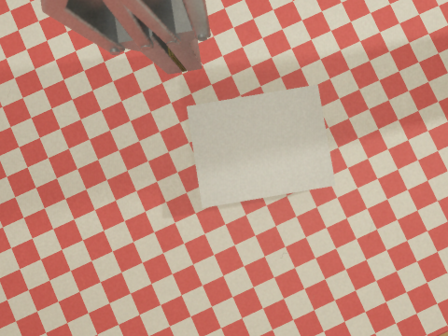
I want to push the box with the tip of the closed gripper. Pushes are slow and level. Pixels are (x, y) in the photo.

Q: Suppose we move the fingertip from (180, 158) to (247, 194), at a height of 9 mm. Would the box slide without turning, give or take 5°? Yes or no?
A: No

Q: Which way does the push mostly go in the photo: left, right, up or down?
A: right
